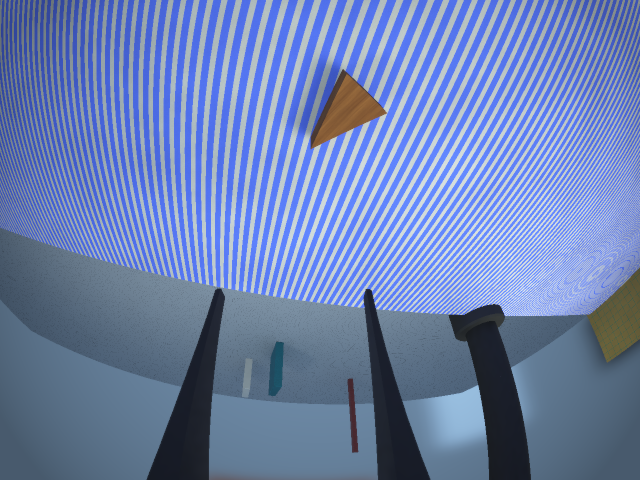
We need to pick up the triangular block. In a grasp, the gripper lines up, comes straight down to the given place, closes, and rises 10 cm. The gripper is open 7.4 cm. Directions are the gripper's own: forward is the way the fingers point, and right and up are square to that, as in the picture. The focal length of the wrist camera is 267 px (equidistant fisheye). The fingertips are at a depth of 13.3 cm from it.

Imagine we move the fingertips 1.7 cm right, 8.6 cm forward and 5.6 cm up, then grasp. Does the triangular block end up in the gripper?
Yes

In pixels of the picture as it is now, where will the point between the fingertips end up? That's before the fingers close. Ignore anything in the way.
(322, 123)

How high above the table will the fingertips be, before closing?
0.4 cm

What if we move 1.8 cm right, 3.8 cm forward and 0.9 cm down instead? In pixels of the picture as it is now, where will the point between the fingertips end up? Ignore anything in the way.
(324, 250)

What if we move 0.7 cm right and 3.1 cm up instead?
(304, 253)

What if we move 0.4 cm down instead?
(293, 298)

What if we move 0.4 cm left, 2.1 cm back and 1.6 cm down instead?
(285, 343)
